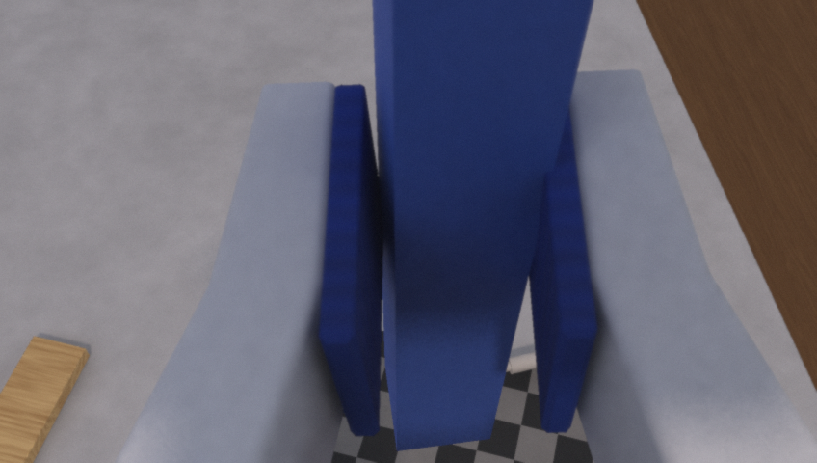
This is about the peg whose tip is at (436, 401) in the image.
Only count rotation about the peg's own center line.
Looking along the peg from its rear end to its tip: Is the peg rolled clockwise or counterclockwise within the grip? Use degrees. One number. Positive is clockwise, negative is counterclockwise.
-8
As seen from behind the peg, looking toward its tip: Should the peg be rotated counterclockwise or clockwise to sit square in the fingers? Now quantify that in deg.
clockwise, 8°
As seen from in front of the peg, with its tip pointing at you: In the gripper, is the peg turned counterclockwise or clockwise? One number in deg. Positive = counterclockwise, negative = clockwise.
-8
